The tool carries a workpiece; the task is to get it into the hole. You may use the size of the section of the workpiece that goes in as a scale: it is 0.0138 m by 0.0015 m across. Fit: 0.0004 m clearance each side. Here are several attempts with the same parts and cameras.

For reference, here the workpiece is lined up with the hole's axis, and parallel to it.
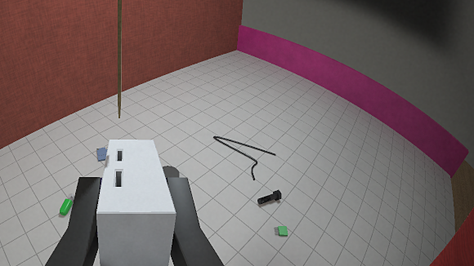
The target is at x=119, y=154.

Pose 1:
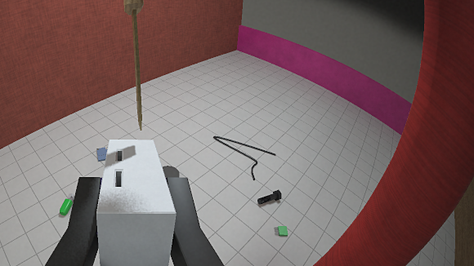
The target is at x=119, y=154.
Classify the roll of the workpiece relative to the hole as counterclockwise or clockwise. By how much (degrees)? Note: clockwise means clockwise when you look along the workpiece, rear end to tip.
Counterclockwise, 1°
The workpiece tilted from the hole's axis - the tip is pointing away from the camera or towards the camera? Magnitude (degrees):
Towards, 1°
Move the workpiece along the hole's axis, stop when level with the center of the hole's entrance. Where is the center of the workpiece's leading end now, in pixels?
x=139, y=147

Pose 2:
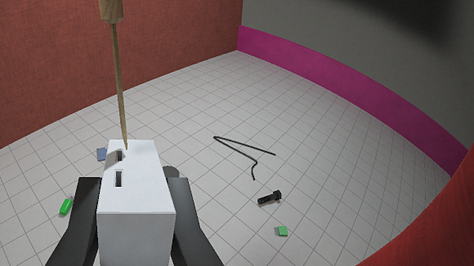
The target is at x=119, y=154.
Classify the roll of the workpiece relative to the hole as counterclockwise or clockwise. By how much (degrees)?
Counterclockwise, 7°
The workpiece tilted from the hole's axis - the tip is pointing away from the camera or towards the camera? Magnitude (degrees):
Away, 11°
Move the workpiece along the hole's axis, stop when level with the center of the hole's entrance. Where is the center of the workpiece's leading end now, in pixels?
x=124, y=151

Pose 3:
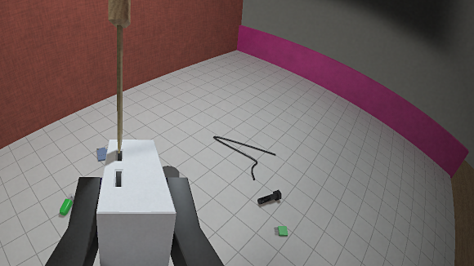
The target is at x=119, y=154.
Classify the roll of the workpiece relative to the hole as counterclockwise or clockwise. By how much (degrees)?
Clockwise, 4°
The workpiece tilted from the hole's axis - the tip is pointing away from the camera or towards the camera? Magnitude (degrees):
Away, 1°
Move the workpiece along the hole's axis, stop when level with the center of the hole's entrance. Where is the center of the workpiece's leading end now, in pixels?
x=120, y=152

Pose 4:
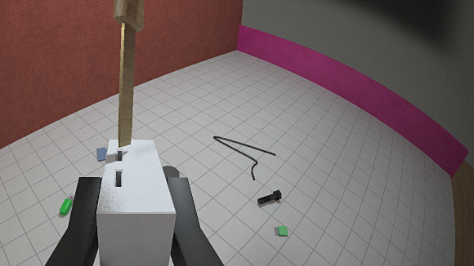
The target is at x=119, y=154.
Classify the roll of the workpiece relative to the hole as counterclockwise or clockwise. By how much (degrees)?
Clockwise, 24°
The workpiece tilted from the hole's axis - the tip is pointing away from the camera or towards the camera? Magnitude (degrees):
Towards, 12°
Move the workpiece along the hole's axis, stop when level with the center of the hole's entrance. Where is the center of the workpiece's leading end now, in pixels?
x=124, y=154

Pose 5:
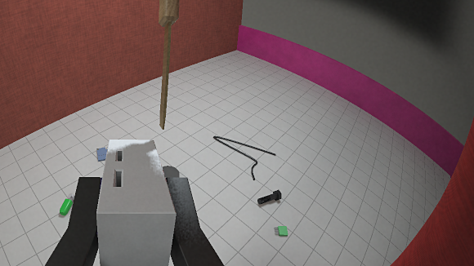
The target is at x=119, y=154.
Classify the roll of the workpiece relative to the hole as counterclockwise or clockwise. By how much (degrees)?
0°
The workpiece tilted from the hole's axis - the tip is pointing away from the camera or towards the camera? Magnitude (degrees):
Towards, 5°
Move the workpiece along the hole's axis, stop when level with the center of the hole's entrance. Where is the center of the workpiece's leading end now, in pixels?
x=160, y=140

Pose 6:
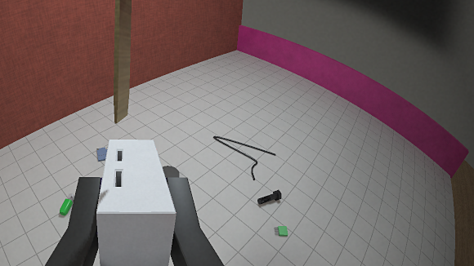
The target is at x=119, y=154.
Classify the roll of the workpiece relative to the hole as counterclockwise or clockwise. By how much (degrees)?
Clockwise, 16°
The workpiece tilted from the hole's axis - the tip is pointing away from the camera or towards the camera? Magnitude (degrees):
0°
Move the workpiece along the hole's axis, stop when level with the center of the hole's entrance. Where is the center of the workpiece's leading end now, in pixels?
x=121, y=184

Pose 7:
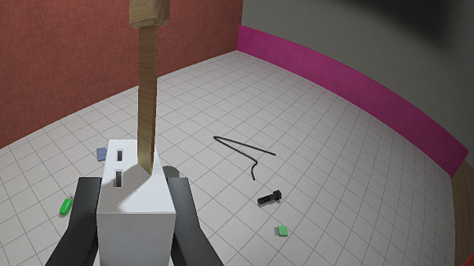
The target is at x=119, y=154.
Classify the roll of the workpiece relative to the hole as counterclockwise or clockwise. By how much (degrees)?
Counterclockwise, 21°
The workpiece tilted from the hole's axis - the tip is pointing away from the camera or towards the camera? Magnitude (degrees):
0°
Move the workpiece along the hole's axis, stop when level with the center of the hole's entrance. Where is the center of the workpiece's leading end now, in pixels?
x=144, y=169
